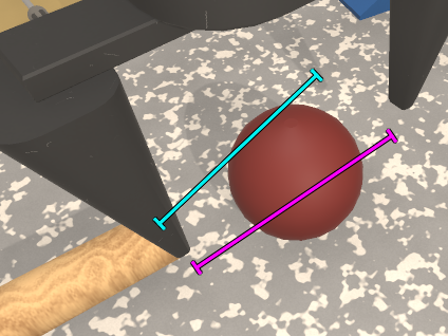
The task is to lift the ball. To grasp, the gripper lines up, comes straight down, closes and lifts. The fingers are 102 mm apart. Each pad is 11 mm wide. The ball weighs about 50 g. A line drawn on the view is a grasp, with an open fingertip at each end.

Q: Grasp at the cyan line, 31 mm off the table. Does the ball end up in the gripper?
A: No
